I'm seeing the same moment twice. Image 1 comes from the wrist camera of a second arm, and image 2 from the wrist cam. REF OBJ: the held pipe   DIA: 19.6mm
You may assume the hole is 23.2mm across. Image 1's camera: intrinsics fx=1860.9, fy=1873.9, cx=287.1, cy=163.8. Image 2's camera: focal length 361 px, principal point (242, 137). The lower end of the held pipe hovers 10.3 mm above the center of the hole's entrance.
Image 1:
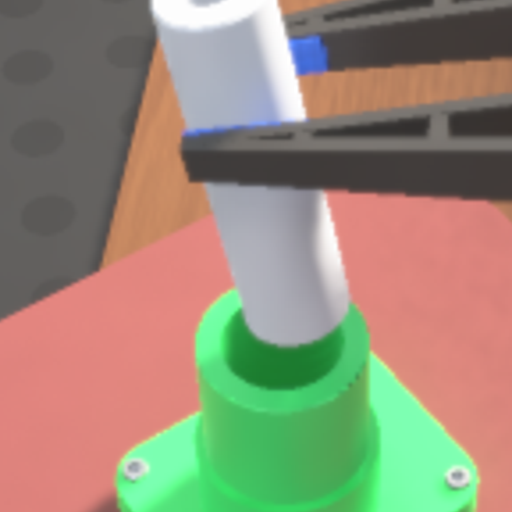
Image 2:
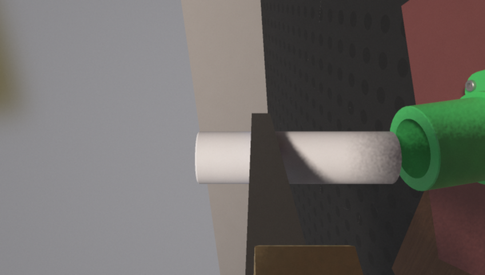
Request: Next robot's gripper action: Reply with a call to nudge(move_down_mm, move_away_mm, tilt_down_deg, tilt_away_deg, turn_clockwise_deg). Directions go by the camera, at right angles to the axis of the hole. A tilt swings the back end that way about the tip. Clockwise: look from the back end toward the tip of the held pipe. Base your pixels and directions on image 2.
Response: nudge(-2.1, 2.3, 9, -5, 0)
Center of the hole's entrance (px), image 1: (282, 341)
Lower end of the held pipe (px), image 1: (297, 305)
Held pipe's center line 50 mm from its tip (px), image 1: (239, 96)
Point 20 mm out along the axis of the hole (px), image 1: (278, 269)
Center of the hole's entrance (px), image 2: (411, 148)
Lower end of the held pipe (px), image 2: (390, 157)
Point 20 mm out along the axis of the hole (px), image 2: (362, 156)
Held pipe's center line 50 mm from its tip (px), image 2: (256, 157)
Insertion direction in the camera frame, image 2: [0.98, -0.14, 0.11]
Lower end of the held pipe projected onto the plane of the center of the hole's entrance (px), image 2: (415, 153)
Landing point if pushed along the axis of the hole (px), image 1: (298, 341)
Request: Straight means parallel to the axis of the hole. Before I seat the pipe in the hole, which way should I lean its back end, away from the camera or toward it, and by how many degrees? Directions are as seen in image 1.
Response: Toward the camera, by 4 degrees.
